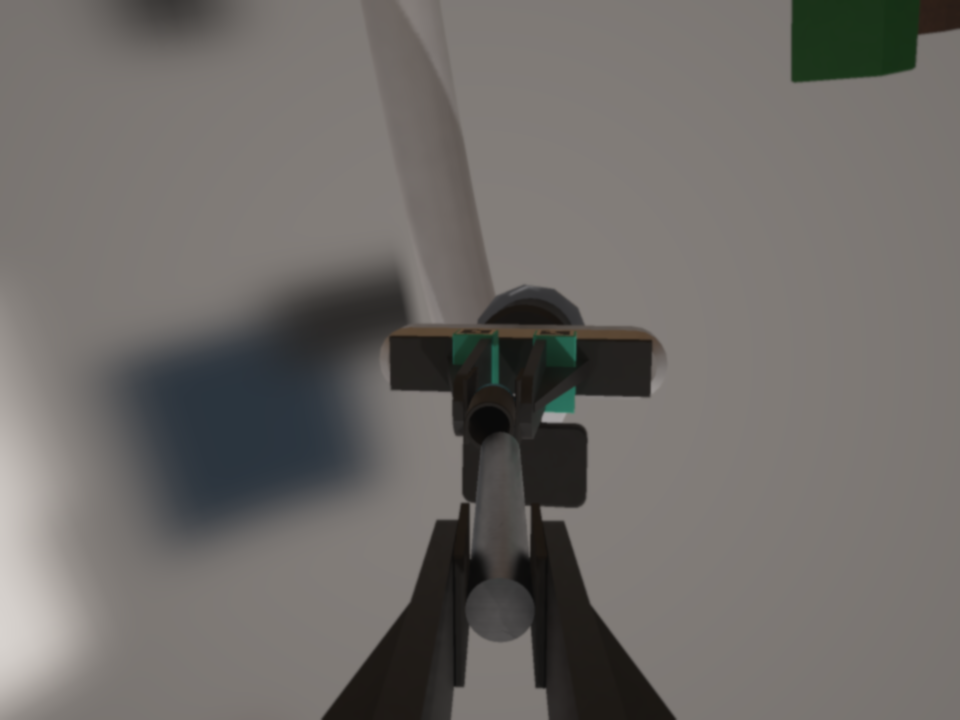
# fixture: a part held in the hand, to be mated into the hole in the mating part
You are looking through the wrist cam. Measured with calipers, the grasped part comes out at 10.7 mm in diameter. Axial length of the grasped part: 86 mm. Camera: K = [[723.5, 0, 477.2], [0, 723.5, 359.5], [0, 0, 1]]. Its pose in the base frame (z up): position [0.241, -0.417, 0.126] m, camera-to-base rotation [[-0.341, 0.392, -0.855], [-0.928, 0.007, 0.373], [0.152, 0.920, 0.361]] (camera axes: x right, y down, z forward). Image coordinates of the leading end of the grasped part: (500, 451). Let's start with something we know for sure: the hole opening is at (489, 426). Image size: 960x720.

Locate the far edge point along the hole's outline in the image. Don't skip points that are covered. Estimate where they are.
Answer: (485, 446)
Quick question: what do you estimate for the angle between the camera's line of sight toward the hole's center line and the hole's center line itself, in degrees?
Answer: 14.7°
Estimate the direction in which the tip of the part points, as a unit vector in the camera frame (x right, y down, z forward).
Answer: [0.03, -0.16, 0.99]
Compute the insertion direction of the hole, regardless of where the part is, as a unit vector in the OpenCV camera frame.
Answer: [0.07, -0.16, 0.98]
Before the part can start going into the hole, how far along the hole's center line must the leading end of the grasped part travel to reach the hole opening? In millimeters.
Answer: Unclear when looking along the axis: roughly 5 to 27 mm. A side view would help.
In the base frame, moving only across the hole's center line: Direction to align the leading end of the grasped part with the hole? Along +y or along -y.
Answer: +y
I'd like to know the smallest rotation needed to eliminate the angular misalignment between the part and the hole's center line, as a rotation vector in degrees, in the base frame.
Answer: [1, 0, 2]
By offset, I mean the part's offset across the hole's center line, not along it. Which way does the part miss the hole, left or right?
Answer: right
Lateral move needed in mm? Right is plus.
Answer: -4.3 mm
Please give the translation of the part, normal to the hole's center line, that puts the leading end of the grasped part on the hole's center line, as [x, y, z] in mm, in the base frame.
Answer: [0.0, 3.2, -4.3]
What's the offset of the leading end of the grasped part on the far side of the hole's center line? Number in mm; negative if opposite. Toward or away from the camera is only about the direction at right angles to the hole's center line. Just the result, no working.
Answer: 3.3
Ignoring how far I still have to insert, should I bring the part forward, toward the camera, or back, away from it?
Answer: I should bring it forward.
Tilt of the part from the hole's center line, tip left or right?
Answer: left
